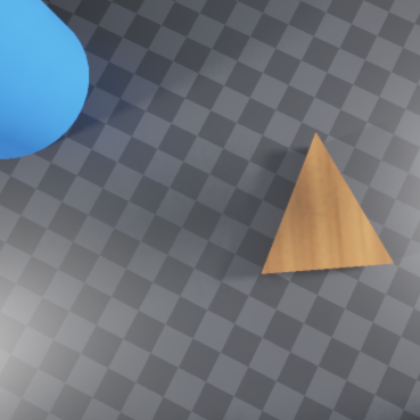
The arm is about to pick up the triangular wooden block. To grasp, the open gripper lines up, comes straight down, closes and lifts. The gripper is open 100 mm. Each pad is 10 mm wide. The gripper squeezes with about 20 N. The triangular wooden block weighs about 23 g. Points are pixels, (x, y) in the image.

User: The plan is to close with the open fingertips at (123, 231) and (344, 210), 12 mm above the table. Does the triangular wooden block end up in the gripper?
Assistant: No
